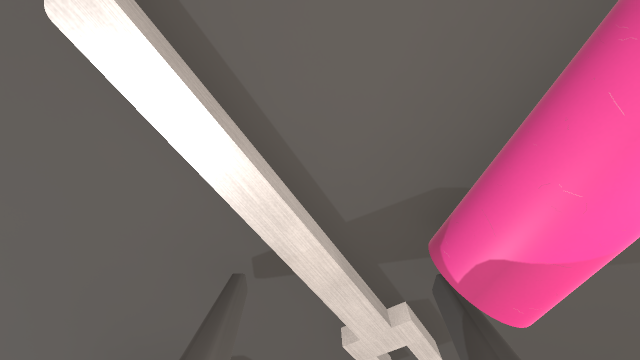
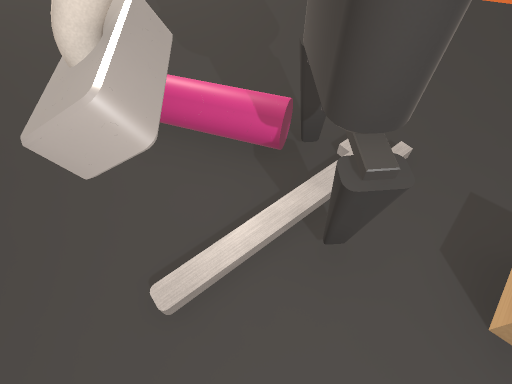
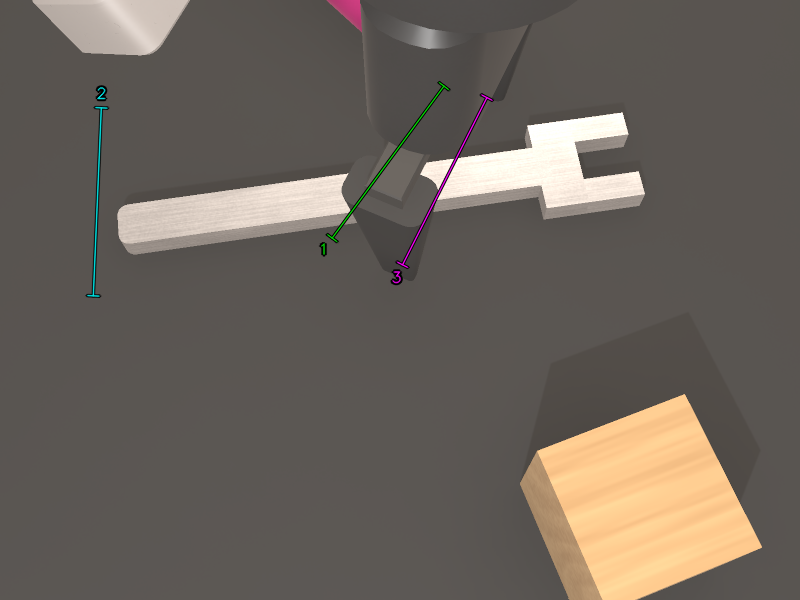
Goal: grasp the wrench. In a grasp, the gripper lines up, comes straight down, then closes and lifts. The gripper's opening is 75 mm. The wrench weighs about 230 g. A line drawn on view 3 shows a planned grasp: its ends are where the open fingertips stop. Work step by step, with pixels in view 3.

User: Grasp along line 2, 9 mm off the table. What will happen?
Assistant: Open fingertips: (101, 107) and (93, 295)
Way in: clear.
Between the pads: nothing. They close 2 mm to the side of it.
Answer: The fingers miss it, and close on air.
